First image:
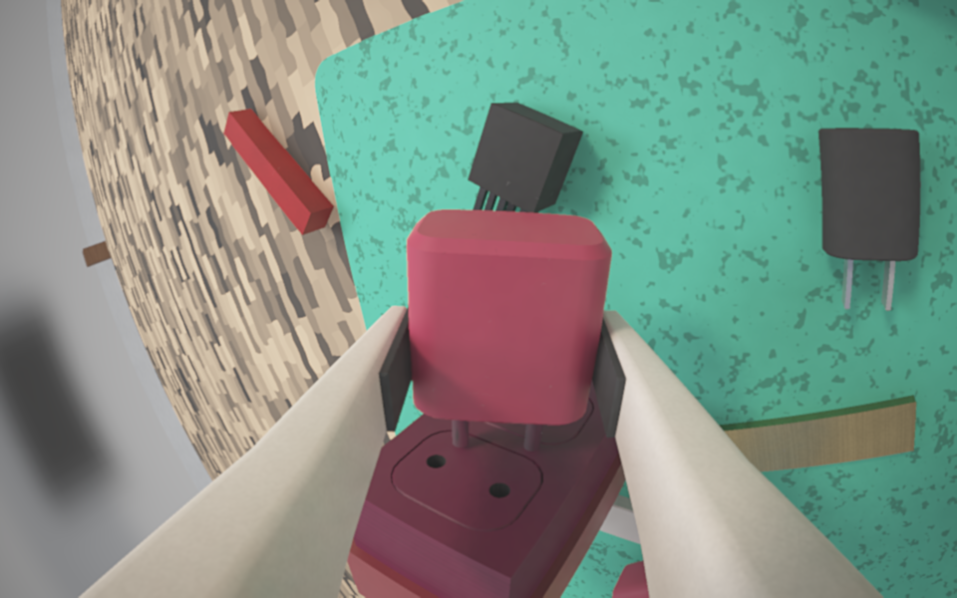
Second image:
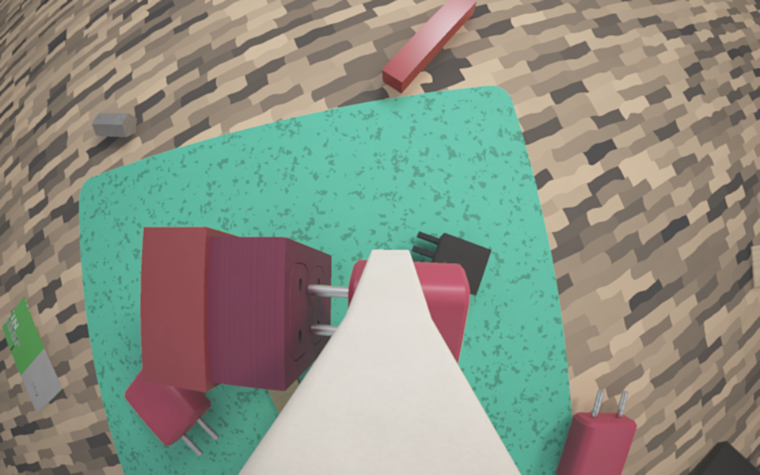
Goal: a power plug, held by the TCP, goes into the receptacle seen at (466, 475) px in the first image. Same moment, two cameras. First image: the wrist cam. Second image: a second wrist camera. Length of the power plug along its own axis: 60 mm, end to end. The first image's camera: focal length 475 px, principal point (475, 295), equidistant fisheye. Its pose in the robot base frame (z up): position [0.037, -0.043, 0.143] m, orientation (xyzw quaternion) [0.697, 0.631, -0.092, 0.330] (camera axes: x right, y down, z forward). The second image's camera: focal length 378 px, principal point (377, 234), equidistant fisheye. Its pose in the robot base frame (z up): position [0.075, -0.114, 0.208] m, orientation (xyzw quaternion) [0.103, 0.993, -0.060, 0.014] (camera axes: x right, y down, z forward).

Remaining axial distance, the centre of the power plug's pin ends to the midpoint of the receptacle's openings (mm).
1 mm
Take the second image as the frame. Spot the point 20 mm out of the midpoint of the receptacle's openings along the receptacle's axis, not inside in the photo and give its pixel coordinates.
(354, 312)
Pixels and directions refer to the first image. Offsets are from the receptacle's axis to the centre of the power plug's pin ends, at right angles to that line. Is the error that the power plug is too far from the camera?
Yes
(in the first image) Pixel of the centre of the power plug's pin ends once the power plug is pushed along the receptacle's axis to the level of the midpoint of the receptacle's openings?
(496, 447)
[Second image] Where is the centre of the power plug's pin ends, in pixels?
(309, 310)
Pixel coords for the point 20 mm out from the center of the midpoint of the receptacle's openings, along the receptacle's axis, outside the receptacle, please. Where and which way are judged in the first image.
(465, 413)
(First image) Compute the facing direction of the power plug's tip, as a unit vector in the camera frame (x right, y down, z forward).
[-0.03, 0.91, 0.42]
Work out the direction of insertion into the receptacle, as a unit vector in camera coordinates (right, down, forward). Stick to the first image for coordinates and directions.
[0.01, 0.91, 0.40]
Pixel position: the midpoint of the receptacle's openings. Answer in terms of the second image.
(300, 311)
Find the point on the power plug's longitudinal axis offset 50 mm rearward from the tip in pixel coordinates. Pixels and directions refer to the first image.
(507, 270)
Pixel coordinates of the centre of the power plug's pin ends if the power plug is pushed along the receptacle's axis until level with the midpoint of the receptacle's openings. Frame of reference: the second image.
(308, 309)
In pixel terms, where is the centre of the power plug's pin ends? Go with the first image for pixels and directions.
(496, 445)
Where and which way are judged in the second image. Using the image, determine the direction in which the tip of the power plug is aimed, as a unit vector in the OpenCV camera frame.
[-1.00, -0.05, 0.05]
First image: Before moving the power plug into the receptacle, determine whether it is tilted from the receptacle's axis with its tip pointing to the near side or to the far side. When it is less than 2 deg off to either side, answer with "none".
none
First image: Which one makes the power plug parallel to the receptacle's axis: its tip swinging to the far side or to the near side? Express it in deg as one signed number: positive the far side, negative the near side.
-1
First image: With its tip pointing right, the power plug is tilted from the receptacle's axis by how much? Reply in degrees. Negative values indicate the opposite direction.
-2
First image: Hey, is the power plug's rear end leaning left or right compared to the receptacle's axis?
Right
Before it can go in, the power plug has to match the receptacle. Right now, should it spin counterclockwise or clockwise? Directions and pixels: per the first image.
clockwise
